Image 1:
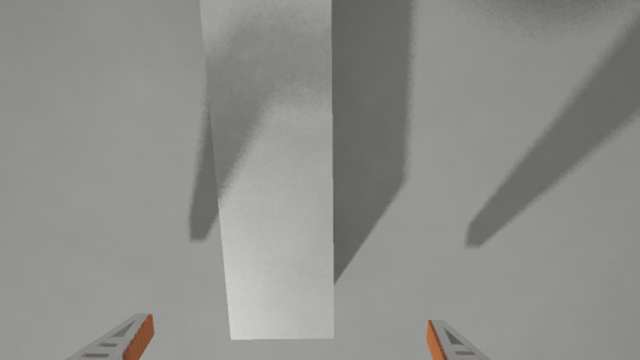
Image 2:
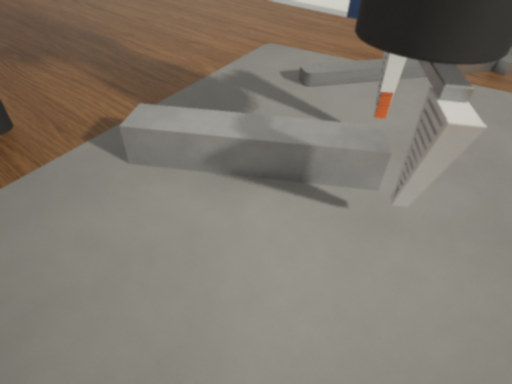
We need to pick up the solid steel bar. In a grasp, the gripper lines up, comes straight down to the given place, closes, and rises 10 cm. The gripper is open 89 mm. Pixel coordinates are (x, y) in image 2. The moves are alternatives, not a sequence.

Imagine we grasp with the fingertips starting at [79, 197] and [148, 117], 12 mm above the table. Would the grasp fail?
Yes.

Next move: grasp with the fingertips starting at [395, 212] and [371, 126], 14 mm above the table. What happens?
It swings in the fingers, since they grip too far from its center of mass.

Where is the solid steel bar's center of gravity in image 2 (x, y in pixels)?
[253, 145]

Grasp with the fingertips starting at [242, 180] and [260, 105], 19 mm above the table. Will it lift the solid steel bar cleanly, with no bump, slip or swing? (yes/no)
yes

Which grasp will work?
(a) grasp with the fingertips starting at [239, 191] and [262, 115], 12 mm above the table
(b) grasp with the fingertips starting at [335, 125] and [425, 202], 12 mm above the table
(a)

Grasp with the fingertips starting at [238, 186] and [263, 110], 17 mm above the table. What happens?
It's held firmly, and lifts cleanly.

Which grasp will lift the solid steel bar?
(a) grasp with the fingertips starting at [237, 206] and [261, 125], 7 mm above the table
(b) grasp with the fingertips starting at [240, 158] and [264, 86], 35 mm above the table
(a)

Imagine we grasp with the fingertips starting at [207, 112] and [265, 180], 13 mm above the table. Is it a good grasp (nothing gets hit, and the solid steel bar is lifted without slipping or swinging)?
No
